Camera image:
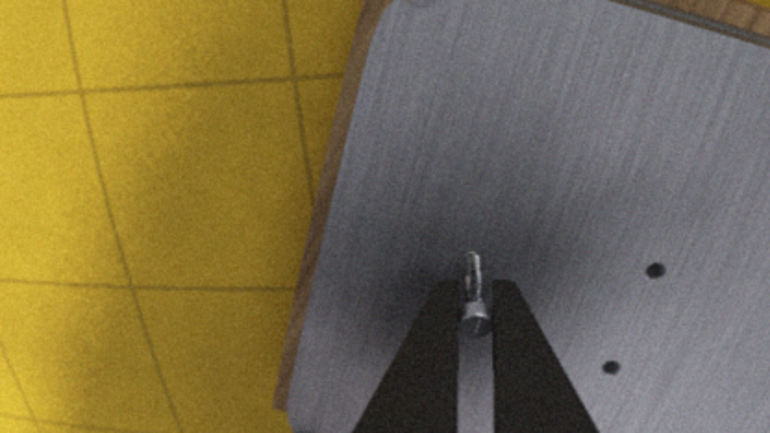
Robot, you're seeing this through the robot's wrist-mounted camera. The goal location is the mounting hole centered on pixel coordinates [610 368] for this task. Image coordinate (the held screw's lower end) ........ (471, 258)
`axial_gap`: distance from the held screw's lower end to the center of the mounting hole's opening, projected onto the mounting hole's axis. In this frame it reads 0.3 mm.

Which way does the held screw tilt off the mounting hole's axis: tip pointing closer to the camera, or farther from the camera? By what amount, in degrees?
Closer, 8 deg
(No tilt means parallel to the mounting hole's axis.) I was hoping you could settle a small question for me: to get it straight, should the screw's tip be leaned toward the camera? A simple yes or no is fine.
No
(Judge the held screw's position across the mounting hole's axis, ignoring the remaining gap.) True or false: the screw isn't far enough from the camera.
True
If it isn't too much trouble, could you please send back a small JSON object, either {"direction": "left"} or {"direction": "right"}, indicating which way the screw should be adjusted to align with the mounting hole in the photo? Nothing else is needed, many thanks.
{"direction": "right"}
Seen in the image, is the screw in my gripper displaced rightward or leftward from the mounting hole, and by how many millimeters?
Leftward, 22.3 mm
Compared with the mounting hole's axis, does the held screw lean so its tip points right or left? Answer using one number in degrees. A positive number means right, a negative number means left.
-1
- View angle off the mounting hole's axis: 41 deg
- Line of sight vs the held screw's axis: 39 deg
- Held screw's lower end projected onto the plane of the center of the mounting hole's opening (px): (471, 257)
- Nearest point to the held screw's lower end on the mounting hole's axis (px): (610, 369)
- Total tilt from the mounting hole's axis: 8 deg
